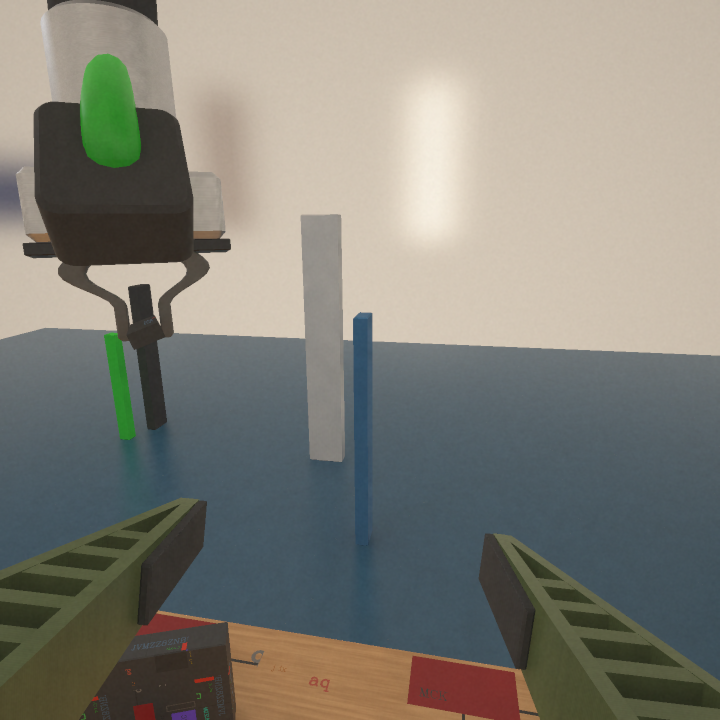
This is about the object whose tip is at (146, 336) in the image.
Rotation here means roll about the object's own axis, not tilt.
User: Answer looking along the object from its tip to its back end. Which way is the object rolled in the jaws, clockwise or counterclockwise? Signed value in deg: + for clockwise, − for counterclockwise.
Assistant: -18
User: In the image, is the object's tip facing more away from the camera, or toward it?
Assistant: toward
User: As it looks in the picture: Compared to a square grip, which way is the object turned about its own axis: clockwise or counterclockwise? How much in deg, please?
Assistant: 18 degrees counterclockwise
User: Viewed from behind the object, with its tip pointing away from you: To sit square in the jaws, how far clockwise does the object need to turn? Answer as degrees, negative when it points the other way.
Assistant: -18
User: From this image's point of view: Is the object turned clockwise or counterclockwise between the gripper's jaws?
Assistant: counterclockwise
